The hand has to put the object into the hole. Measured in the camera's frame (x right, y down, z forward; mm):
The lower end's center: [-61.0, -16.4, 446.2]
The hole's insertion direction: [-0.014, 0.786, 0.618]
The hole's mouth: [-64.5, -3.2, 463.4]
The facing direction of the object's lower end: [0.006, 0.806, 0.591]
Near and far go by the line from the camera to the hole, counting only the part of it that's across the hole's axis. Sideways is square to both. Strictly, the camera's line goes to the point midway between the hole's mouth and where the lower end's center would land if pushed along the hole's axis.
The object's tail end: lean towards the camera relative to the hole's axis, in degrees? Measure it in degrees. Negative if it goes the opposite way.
-2

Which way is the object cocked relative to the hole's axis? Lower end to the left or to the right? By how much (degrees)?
Right, 1°

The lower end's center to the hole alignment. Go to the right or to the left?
Left

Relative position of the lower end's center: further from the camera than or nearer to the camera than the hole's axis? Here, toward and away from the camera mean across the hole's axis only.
Nearer
